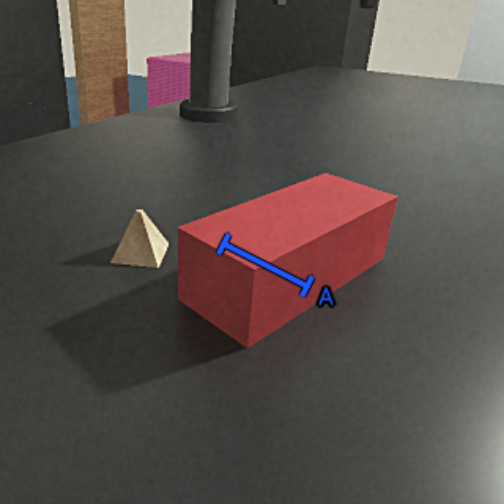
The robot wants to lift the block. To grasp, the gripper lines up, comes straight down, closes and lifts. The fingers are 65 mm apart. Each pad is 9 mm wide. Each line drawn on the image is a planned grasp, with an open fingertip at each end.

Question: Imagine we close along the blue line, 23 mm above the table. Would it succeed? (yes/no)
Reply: yes
